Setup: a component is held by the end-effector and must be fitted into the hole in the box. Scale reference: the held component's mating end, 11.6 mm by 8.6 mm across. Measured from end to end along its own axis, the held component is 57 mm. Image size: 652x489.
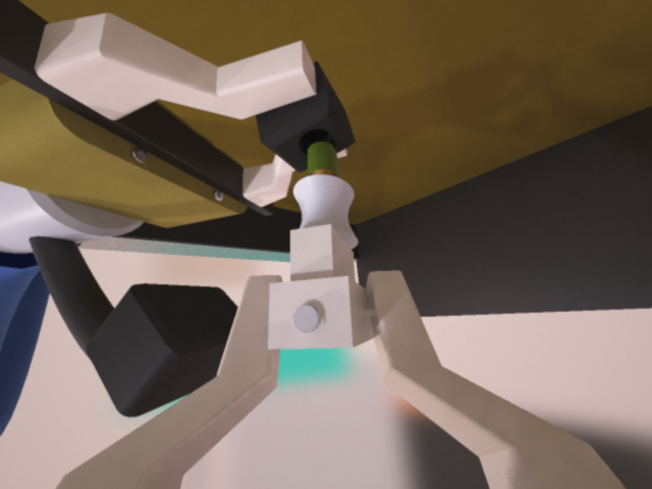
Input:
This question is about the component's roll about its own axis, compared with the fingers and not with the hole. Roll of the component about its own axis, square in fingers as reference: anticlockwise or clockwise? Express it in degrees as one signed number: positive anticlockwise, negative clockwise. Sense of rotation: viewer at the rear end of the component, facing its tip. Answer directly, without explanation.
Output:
18
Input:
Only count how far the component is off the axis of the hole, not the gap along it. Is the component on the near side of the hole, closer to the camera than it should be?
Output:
No
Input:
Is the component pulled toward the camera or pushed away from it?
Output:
pushed
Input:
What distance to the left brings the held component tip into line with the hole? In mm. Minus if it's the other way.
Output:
0.9
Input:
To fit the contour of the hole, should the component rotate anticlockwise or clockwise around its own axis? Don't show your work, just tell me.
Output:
anticlockwise
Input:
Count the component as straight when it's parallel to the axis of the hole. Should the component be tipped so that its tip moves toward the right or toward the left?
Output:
Its tip should move toward the left.
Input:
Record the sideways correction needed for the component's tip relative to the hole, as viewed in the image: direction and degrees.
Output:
Left, 11°
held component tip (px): [322, 153]
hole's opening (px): [317, 144]
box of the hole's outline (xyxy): [299, 130, 334, 157]
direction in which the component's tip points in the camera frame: [-0.04, -0.95, 0.30]
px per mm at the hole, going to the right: 3.3
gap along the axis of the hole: 1.0 mm
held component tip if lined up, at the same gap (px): [318, 147]
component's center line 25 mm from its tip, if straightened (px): [342, 223]
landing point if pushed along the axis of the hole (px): [321, 150]
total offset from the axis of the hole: 3.4 mm
